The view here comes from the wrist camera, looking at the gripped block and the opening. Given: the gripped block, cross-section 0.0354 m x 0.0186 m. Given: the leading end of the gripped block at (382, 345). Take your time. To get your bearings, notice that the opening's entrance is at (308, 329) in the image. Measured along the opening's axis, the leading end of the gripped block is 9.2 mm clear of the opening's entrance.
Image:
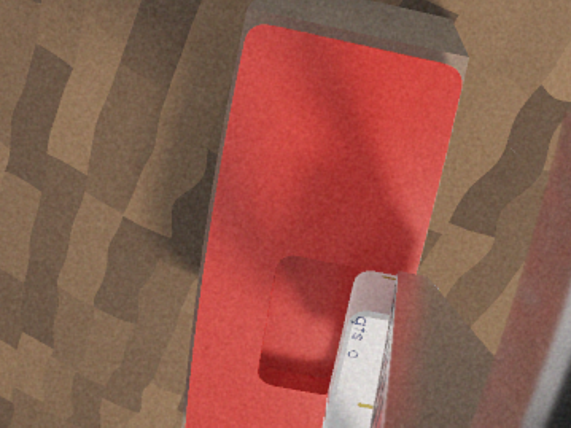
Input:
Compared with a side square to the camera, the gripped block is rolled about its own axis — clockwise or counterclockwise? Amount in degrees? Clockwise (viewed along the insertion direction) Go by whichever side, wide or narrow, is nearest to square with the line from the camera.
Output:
clockwise, 11°
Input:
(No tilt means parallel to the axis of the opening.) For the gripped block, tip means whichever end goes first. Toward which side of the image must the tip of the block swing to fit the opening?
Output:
Left
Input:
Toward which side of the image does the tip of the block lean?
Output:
Right
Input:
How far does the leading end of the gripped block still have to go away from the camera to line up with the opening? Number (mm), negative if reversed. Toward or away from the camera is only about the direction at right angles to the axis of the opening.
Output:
1
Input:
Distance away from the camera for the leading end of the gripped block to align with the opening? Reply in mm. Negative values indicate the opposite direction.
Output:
1
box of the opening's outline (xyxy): [255, 252, 366, 396]
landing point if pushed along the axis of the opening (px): (379, 325)
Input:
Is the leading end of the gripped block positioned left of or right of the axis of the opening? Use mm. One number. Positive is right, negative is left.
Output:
17
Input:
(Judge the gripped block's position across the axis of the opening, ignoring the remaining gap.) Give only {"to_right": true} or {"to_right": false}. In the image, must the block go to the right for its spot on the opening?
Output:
{"to_right": false}
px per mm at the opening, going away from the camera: 3.6
